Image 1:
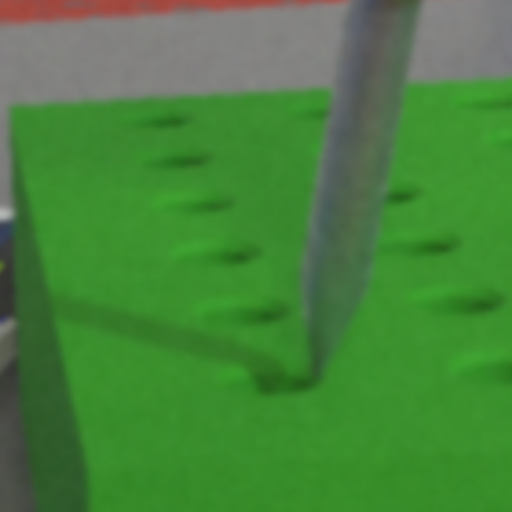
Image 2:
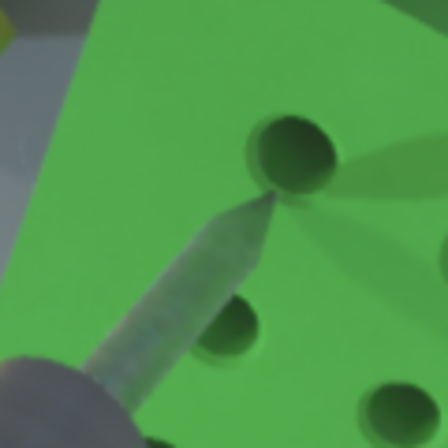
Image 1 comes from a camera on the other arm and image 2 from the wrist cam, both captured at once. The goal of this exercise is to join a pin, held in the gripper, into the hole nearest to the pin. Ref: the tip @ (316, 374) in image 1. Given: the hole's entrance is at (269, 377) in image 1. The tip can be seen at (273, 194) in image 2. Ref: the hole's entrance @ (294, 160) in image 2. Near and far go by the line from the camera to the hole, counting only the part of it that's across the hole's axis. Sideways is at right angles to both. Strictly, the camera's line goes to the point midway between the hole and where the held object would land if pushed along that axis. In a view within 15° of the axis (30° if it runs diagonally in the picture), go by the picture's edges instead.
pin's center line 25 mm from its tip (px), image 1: (374, 57)
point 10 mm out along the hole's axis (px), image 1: (267, 247)
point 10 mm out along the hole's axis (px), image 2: (263, 222)
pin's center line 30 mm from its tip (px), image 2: (89, 411)
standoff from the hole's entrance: 0 mm
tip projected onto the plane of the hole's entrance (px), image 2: (274, 193)
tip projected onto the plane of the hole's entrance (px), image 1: (316, 377)
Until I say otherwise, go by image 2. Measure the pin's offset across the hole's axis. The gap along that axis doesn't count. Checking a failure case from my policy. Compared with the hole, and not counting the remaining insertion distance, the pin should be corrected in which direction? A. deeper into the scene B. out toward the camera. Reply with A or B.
B
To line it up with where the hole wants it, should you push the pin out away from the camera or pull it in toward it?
Pull in
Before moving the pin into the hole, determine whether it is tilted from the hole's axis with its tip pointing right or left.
right
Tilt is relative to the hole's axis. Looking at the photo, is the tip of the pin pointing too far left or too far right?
It's pointing too far right.
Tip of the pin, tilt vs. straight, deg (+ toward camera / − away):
8.8°
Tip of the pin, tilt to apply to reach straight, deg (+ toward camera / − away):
-8.8°
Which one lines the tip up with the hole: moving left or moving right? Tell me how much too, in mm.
0 mm
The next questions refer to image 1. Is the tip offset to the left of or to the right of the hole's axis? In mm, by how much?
right, 3 mm
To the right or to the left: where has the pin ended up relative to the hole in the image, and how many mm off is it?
To the right, 3 mm
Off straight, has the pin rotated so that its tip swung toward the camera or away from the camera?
Away from the camera
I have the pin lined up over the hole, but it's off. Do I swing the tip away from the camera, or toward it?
Toward the camera.
